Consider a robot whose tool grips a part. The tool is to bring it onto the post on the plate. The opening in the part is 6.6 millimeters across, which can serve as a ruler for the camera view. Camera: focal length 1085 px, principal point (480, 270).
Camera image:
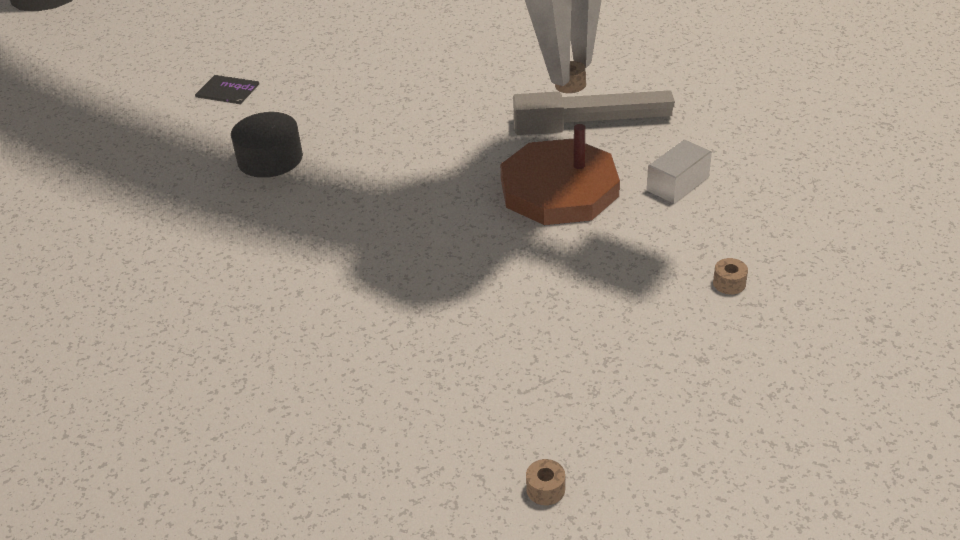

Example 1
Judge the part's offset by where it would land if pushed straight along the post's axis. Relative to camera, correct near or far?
Far
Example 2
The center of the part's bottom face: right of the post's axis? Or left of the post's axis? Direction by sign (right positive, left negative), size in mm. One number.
-4.7
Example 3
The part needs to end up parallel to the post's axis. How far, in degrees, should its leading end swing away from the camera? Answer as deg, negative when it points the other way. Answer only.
3.4
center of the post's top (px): (579, 127)
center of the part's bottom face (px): (570, 86)
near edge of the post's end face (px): (579, 130)
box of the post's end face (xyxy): [573, 123, 585, 130]
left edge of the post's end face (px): (573, 127)
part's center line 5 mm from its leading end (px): (570, 77)
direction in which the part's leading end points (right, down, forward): [0.10, 0.79, 0.60]
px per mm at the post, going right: 2.0
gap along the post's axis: 29.2 mm
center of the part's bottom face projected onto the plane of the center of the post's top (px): (570, 135)
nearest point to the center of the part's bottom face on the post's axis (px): (580, 77)
